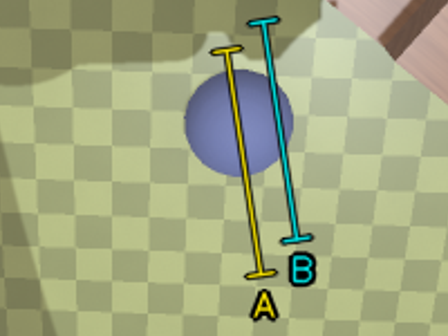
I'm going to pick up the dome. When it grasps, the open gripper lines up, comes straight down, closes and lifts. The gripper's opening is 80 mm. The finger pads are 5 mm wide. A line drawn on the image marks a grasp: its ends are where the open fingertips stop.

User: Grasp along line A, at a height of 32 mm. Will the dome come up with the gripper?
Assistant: No.
